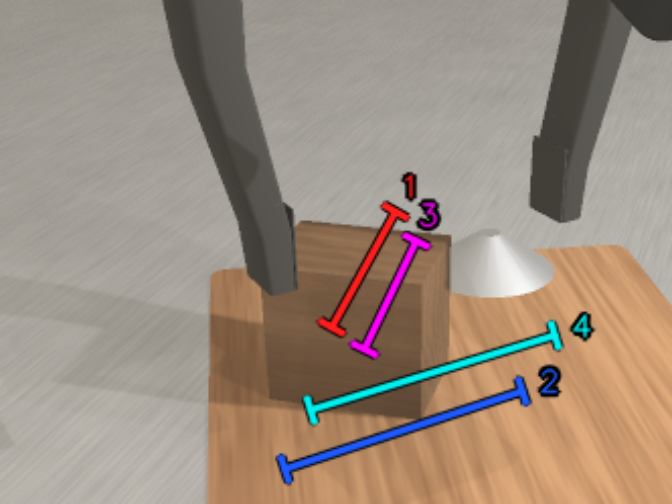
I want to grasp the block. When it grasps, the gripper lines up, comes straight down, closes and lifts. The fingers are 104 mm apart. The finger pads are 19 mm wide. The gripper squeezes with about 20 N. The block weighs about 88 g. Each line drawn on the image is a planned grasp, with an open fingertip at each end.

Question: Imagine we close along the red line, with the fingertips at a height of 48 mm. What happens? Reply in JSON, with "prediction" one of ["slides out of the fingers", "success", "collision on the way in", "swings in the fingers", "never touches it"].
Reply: {"prediction": "success"}
